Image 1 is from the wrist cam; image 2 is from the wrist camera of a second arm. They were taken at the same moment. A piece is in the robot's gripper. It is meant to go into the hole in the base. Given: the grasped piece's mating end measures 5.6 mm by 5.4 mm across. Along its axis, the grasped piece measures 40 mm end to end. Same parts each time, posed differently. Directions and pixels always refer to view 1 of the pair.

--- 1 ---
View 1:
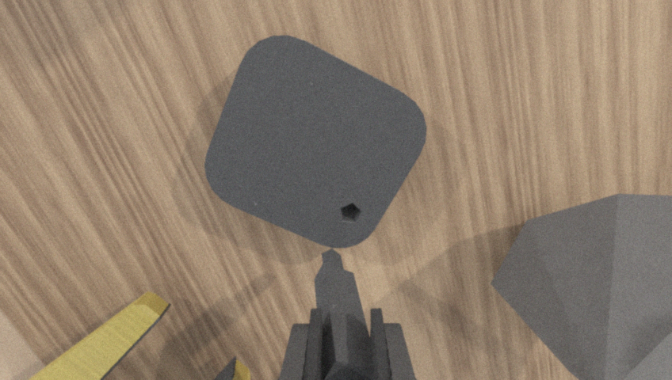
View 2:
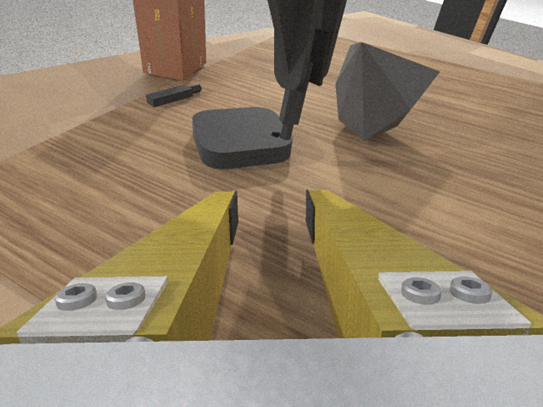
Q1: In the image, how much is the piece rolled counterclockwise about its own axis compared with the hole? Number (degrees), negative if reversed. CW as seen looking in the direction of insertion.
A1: 0

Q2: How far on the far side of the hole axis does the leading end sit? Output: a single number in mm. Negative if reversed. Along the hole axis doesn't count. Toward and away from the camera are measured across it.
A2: 11.2
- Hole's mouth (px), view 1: (350, 213)

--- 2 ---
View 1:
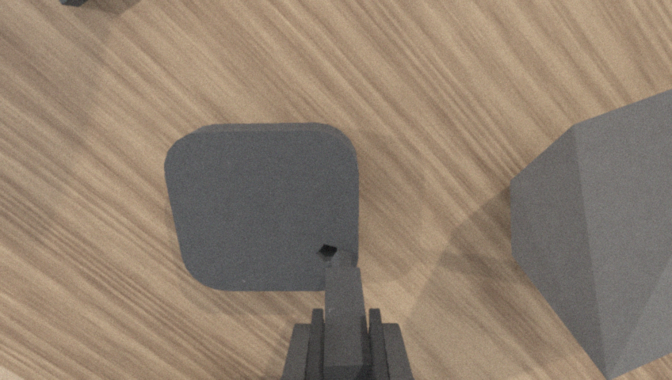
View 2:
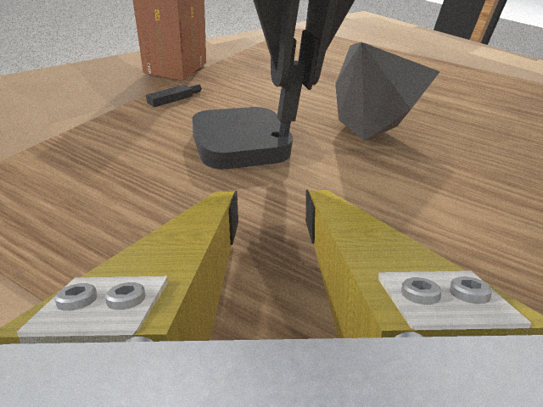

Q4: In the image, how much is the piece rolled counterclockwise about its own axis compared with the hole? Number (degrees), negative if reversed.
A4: 0

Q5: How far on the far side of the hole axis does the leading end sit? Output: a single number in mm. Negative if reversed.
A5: 0.7
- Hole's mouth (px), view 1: (328, 253)

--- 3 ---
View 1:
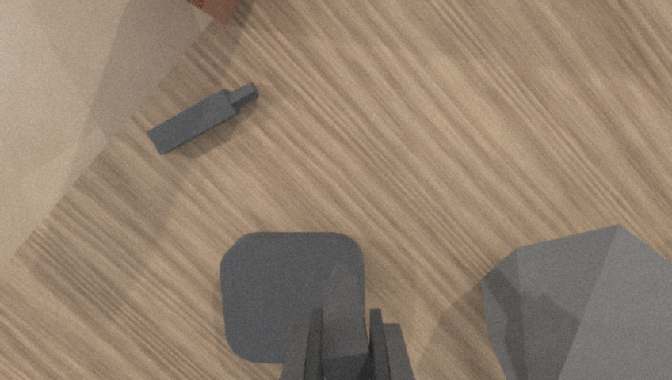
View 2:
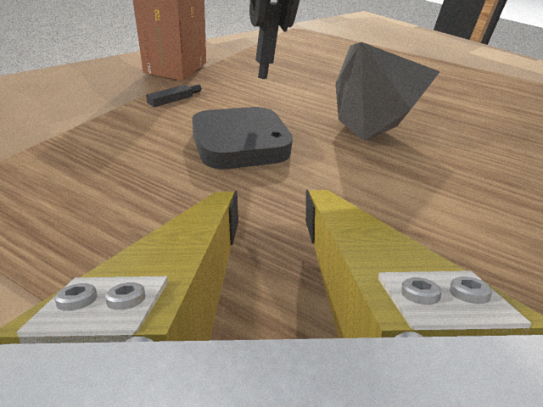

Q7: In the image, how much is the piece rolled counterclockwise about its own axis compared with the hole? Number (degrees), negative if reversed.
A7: 9

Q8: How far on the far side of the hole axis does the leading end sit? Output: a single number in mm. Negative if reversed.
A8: -34.8
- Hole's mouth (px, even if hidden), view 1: (340, 334)

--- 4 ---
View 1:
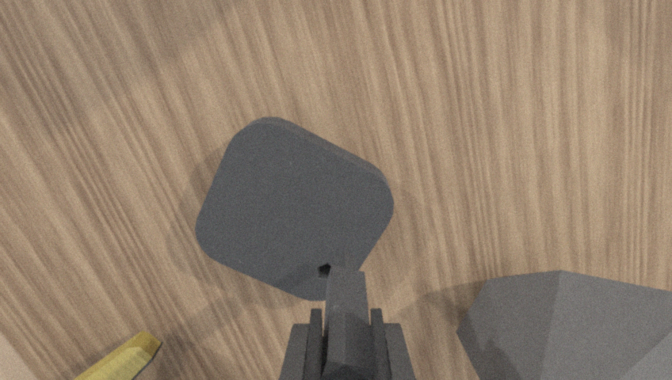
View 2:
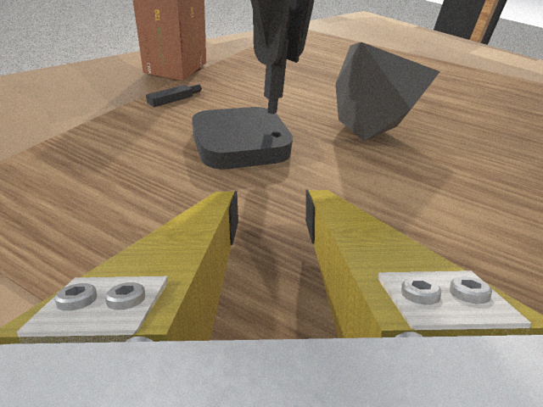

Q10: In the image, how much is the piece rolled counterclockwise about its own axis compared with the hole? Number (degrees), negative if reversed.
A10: 14

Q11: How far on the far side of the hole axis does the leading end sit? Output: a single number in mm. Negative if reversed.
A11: -10.4
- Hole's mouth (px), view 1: (326, 272)

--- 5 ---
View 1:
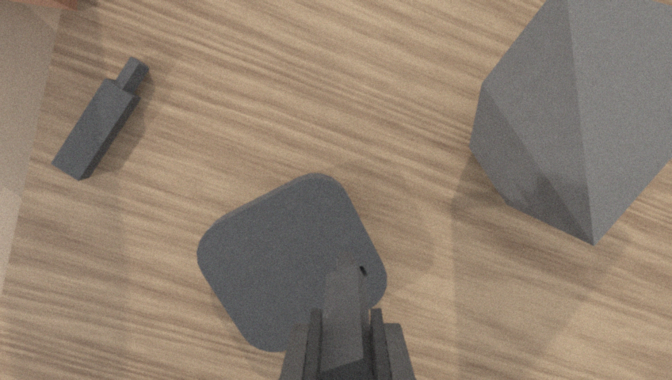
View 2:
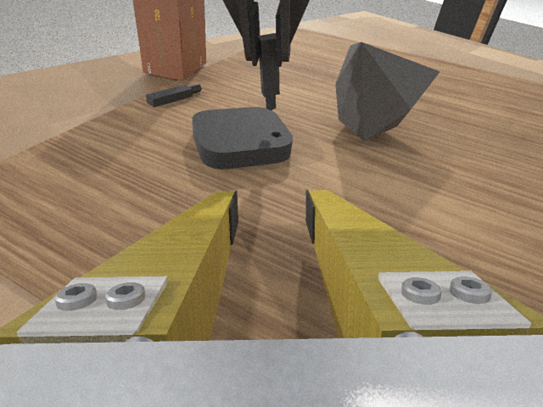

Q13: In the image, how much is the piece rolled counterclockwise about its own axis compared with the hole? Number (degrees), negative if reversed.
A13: -2

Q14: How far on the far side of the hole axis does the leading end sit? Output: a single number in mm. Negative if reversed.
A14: -11.4
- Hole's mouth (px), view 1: (358, 274)

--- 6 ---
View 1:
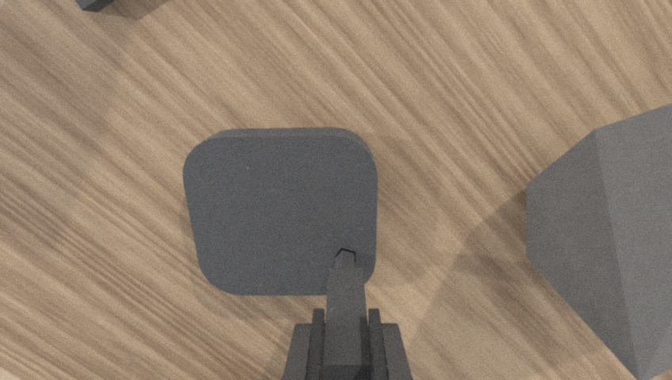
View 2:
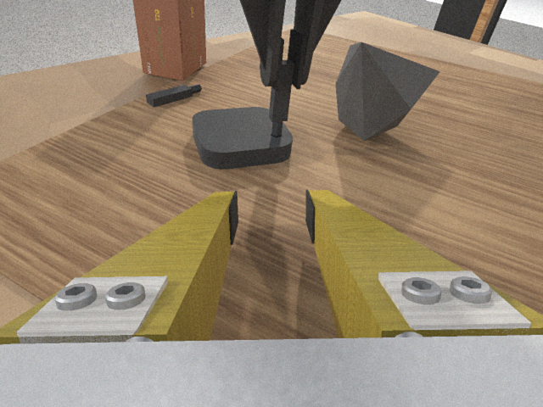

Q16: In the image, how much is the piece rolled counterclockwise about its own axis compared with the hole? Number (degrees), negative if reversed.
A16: 0

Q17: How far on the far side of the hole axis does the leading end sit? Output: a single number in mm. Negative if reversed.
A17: 0.0
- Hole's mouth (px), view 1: (345, 258)
